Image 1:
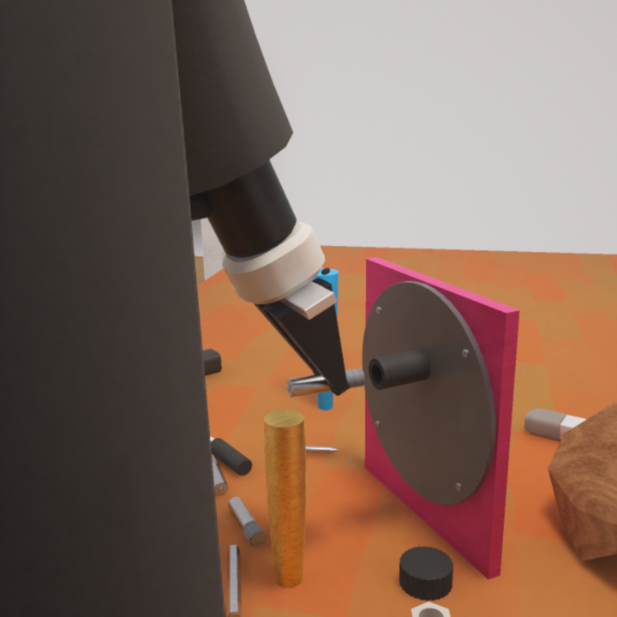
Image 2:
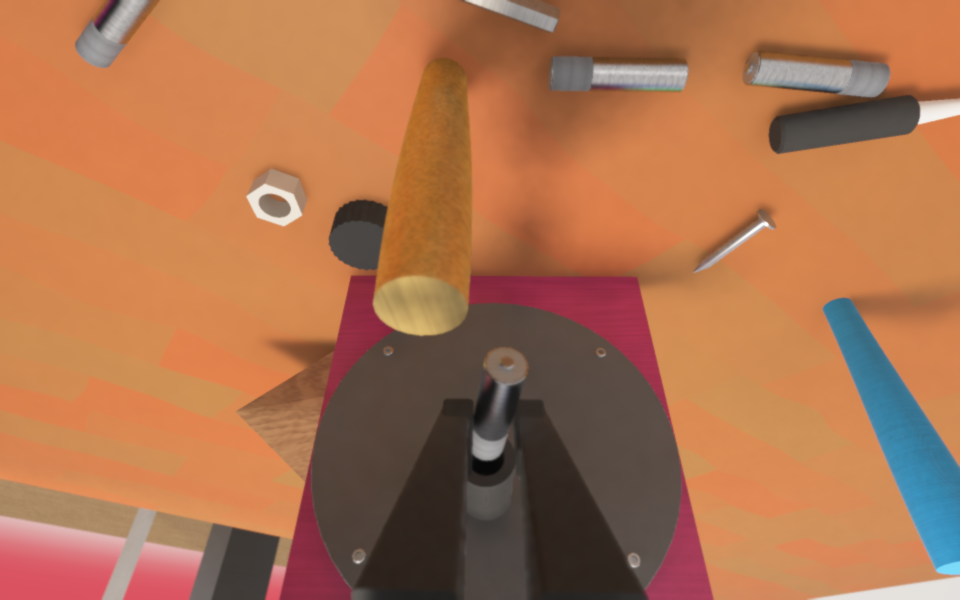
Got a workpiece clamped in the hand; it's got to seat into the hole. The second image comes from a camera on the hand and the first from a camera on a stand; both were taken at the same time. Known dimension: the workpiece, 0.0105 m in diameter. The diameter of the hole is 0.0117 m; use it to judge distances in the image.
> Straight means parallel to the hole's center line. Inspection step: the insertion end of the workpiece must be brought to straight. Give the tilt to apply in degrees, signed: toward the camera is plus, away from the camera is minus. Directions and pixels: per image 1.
-5.2°
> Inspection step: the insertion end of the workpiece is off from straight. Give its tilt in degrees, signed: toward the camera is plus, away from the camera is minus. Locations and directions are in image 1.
5.2°
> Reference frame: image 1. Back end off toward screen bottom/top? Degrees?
Toward screen top, 2.8°
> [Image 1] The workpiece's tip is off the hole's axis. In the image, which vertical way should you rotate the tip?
Up
